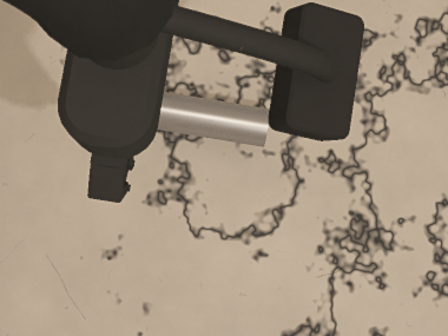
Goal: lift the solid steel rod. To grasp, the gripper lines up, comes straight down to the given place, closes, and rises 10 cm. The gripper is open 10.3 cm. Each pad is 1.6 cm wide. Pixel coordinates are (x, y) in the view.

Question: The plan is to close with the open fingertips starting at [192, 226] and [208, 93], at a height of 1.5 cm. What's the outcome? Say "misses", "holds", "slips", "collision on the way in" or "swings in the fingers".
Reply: holds
